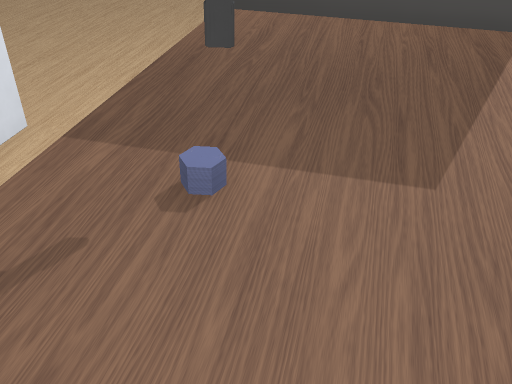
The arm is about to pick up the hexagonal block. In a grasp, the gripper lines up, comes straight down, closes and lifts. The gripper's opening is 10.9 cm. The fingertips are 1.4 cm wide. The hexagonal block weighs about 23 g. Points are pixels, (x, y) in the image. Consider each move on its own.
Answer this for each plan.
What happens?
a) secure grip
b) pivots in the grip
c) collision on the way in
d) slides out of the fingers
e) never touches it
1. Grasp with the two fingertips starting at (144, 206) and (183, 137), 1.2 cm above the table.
e
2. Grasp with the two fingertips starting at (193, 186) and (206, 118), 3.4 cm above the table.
e
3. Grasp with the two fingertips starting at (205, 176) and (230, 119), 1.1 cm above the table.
c
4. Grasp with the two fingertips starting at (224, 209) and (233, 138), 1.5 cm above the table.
d
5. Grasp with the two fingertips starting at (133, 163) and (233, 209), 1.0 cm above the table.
d
